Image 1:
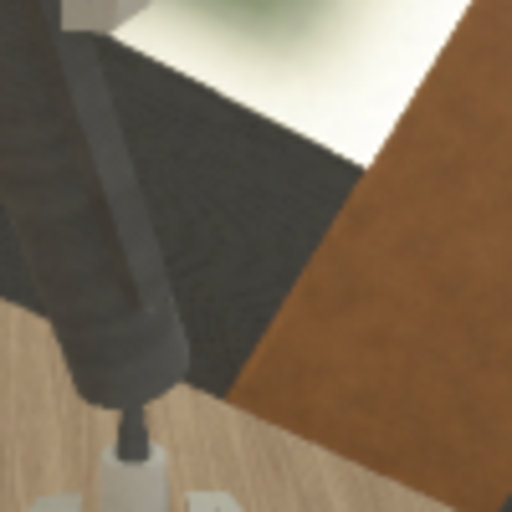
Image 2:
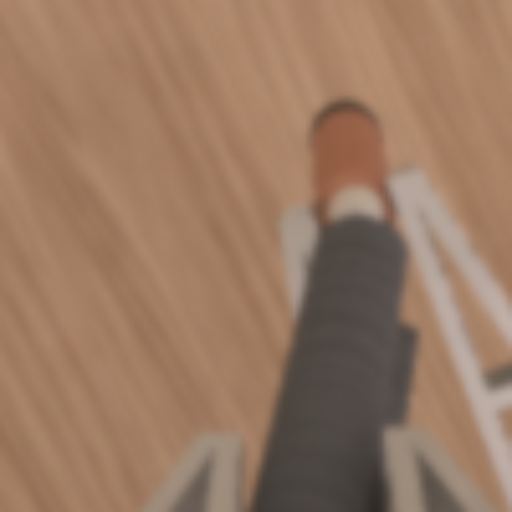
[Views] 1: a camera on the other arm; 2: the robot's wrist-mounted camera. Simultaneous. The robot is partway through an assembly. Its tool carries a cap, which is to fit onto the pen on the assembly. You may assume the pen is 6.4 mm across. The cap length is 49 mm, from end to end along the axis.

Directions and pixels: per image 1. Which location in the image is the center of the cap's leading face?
x=132, y=370
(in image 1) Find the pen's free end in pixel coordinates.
x=132, y=401
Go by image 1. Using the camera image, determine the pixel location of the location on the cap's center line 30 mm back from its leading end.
x=29, y=75
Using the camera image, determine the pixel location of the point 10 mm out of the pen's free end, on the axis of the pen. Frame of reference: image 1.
x=130, y=295
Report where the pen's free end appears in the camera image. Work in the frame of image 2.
x=359, y=243
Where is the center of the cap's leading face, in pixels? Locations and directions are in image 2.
x=361, y=252
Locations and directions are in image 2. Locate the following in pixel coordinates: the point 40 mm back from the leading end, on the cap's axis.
x=309, y=503
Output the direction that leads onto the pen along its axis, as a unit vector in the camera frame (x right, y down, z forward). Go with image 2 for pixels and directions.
[-0.01, -0.26, 0.97]
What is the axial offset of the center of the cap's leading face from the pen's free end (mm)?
3.1 mm
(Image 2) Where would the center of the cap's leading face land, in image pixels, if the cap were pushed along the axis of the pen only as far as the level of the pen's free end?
x=360, y=244
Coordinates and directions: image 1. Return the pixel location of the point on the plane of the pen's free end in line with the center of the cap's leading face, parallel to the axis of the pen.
x=133, y=402
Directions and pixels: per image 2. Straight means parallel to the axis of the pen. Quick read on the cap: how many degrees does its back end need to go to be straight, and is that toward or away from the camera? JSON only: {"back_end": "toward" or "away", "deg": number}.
{"back_end": "toward", "deg": 16}
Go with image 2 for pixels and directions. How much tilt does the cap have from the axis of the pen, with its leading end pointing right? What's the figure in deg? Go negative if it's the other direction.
11
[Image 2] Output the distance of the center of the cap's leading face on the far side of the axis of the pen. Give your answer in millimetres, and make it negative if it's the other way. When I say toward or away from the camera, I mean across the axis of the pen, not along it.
0.1
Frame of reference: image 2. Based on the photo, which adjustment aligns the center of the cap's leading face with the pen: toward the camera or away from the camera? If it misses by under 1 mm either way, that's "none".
none
